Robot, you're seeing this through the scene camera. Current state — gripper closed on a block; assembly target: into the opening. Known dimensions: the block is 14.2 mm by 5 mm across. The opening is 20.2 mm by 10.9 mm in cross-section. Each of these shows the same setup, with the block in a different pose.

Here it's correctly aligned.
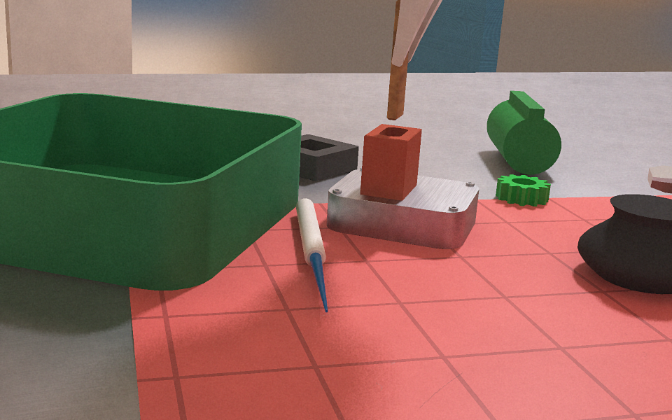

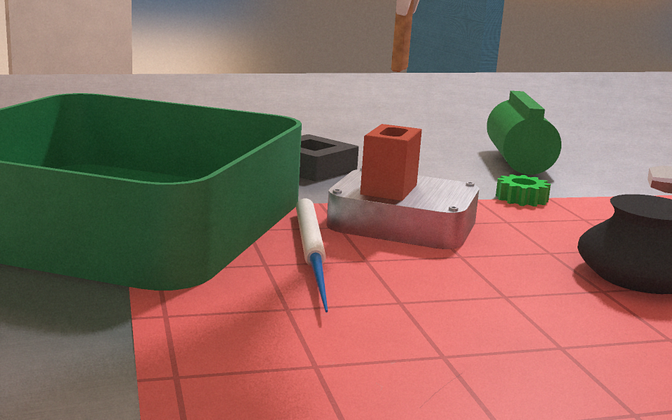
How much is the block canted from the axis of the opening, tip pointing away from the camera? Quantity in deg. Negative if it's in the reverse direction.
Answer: 0.1
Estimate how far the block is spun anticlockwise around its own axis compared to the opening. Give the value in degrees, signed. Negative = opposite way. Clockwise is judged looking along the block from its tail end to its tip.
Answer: 0.0
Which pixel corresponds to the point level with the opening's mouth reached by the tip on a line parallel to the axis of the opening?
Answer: (394, 132)
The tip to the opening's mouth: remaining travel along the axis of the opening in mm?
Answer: 29.6 mm

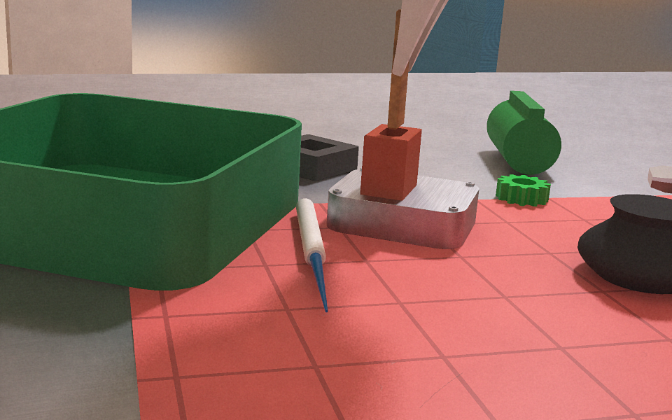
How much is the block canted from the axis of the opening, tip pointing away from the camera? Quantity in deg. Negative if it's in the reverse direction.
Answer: 0.2
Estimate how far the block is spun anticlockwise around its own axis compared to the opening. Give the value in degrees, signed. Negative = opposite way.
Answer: 0.0
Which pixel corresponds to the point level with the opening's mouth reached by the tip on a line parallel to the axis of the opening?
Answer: (395, 132)
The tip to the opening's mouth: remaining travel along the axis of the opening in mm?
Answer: 2.6 mm
